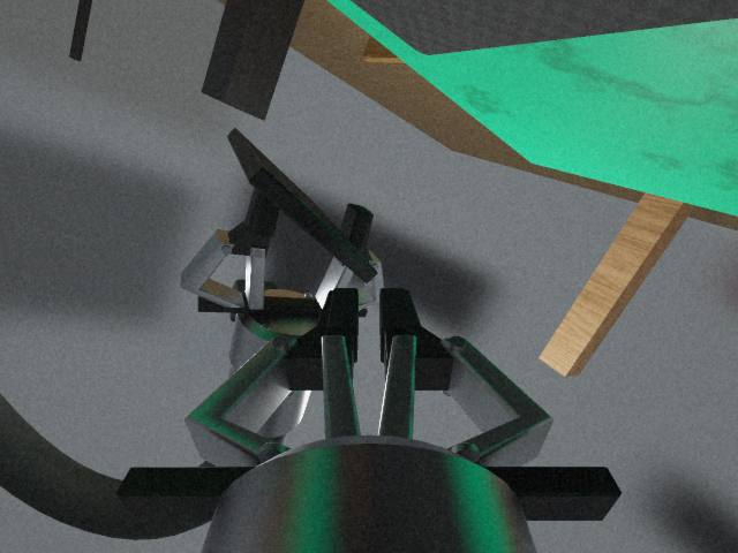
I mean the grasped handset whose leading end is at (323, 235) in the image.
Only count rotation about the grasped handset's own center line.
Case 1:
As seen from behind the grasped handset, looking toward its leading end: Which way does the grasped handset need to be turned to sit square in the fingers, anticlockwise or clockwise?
clockwise
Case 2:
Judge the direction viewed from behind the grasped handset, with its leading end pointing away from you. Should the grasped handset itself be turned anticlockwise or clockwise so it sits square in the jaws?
clockwise
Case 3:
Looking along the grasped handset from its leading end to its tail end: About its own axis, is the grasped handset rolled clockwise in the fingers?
yes
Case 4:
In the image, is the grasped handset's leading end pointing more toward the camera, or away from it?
toward
